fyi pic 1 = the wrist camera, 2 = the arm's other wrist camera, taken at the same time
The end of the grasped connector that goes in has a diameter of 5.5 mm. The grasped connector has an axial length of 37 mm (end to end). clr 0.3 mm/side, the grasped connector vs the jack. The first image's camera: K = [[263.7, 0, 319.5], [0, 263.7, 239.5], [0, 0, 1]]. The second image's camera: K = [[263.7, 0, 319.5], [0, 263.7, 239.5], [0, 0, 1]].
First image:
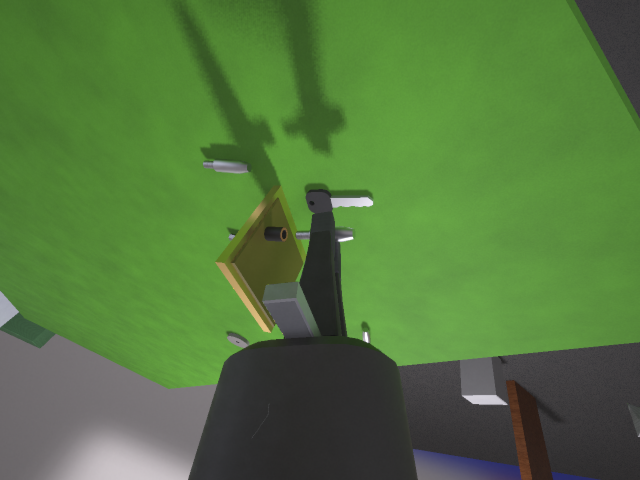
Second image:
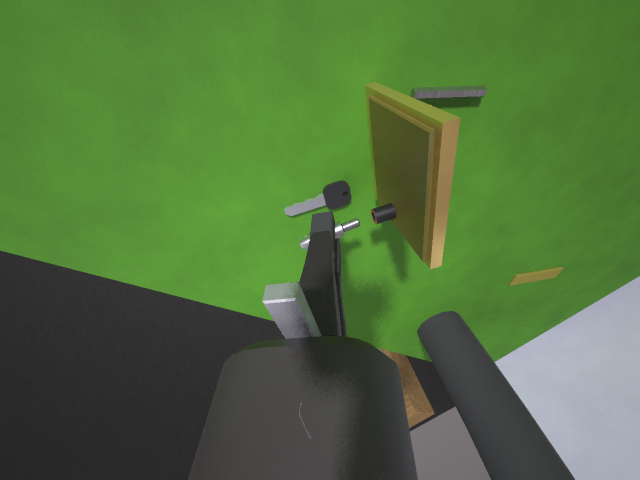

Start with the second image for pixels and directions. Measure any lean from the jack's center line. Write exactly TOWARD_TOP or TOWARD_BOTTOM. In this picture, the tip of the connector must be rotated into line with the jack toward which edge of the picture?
TOWARD_BOTTOM
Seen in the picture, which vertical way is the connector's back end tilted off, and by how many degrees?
Down, 4°
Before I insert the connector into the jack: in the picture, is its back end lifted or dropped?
Dropped
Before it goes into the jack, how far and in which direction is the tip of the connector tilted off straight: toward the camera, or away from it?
3° toward the camera
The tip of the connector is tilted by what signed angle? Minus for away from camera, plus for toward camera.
+3°
